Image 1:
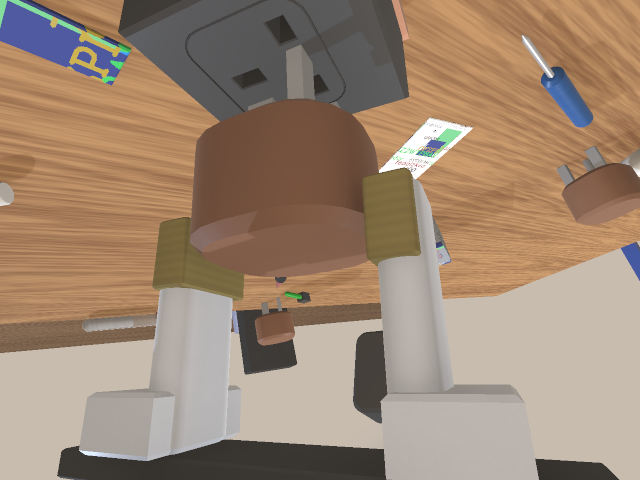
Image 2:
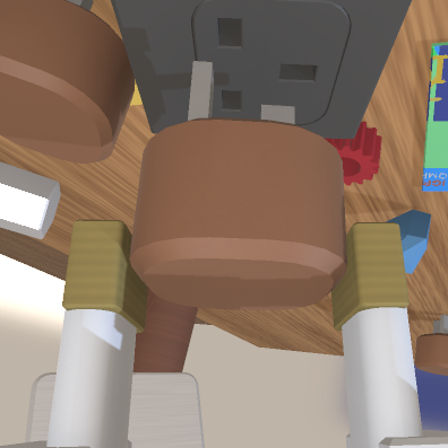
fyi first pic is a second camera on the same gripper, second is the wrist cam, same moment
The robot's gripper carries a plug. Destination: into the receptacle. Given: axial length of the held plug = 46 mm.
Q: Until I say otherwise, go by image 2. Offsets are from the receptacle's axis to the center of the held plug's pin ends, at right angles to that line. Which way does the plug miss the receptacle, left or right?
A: left
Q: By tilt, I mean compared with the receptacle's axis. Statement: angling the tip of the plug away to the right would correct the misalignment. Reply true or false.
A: false
